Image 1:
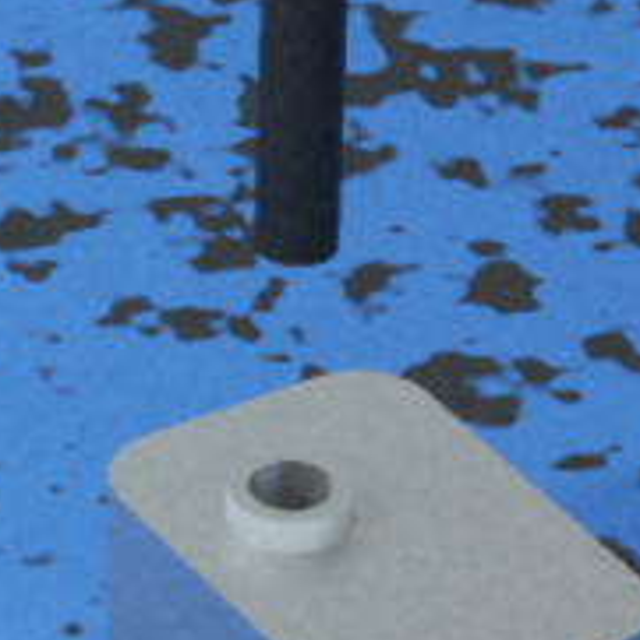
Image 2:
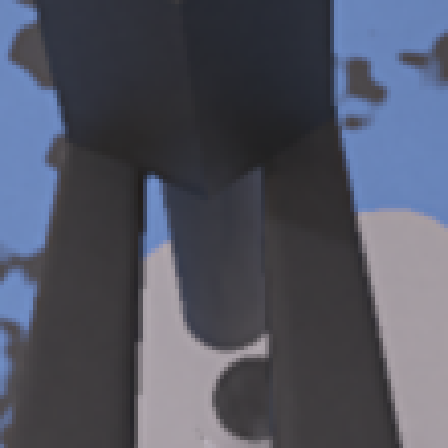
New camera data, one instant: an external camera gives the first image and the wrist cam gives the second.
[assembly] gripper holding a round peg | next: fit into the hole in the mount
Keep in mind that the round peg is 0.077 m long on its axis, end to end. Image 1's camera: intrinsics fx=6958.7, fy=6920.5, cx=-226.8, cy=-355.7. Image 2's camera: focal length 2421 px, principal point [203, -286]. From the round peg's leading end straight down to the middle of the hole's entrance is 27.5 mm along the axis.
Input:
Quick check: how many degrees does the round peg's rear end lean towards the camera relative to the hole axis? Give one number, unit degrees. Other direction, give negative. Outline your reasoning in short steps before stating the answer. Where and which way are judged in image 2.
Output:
If it were straight, the round peg would be seen about 19° from end-on
It's seen about 22° from end-on
Its rear end leans 22 - 19 = 3° further from the camera, so its tip points nearer to the camera
So: -3
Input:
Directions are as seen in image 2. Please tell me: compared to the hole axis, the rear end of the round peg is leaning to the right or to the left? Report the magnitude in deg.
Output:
4° right
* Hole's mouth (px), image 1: [290, 485]
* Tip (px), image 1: [296, 249]
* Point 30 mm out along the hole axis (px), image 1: [295, 227]
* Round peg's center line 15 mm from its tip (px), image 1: [300, 110]
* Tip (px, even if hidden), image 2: [228, 309]
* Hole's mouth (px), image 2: [254, 397]
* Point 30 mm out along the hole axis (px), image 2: [225, 299]
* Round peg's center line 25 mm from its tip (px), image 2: [213, 190]
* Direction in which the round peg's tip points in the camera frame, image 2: [0.06, 0.58, 0.81]
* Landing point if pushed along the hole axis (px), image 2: [255, 398]
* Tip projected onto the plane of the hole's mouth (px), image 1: [291, 486]
